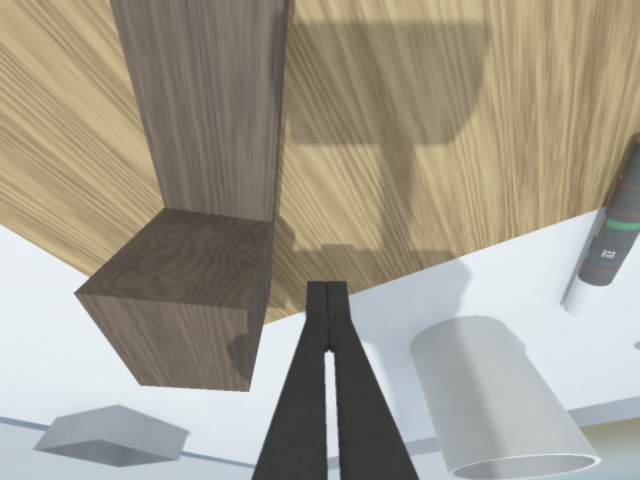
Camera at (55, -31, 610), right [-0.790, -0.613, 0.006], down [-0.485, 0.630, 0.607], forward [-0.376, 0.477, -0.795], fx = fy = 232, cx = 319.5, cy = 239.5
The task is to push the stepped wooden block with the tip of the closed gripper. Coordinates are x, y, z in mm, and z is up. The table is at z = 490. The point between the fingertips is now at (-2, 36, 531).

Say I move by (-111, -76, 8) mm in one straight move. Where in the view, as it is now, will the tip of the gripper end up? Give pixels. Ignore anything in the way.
(595, 306)

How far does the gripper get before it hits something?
All the way
